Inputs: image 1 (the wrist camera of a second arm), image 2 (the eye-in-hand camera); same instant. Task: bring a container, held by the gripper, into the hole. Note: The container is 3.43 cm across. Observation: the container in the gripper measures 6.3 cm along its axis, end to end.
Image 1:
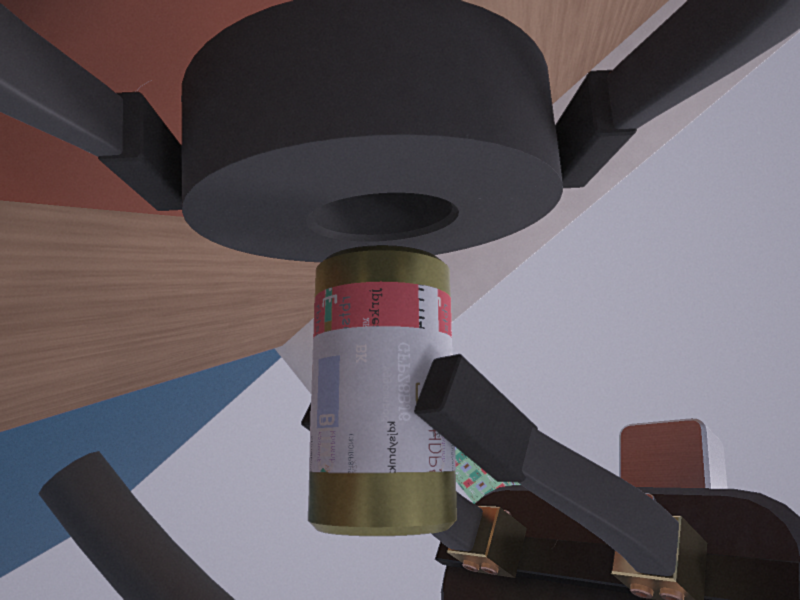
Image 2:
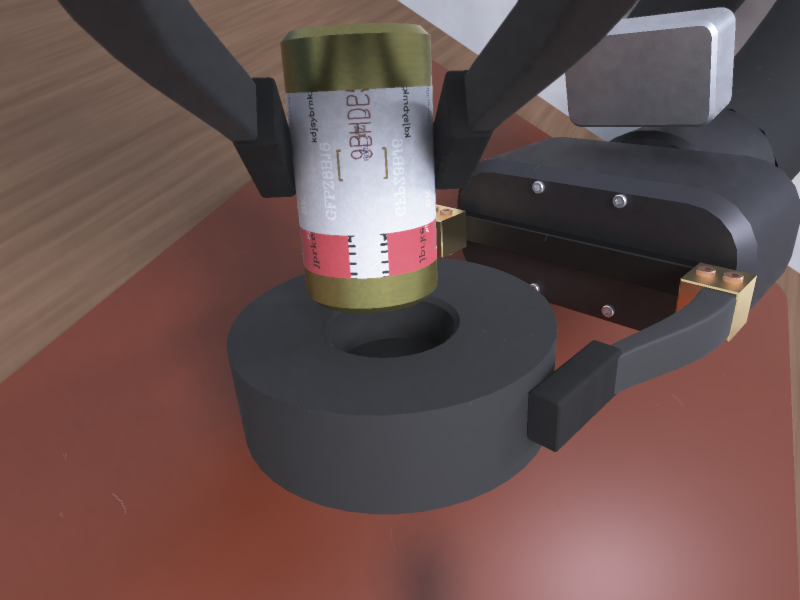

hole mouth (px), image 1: x=382, y=220
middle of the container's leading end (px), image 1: x=383, y=265
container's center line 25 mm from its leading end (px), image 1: x=382, y=362
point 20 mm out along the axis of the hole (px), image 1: x=388, y=297
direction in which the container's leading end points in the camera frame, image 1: [-0.01, -0.97, 0.26]
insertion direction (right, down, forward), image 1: [-0.07, -0.98, 0.18]
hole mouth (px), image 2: x=390, y=321
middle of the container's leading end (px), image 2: x=372, y=292
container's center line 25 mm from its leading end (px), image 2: x=366, y=198
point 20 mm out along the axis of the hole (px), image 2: x=385, y=254
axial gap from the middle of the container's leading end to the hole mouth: 10.5 mm
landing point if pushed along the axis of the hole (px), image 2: x=375, y=327
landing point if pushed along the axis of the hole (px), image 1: x=380, y=226
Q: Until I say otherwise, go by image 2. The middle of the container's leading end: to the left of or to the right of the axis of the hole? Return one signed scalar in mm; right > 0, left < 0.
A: -4.2
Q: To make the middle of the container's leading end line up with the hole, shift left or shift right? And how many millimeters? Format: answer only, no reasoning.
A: 4.2 mm right
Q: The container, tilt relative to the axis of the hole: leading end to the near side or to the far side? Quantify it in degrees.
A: 6 degrees to the near side
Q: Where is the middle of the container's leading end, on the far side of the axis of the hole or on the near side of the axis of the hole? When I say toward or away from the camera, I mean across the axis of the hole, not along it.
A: near side
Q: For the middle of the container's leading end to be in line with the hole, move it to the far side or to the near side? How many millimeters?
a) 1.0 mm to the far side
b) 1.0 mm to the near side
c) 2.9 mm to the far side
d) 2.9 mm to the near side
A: c
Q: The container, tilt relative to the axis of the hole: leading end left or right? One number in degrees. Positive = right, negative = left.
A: -1
